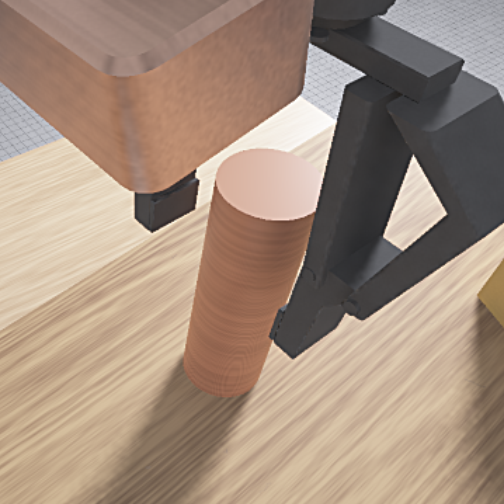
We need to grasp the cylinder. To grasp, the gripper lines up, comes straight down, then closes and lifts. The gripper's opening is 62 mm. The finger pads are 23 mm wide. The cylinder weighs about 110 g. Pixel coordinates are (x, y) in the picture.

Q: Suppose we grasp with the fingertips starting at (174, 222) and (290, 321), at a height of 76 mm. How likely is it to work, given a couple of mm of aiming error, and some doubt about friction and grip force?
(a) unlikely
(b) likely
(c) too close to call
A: b
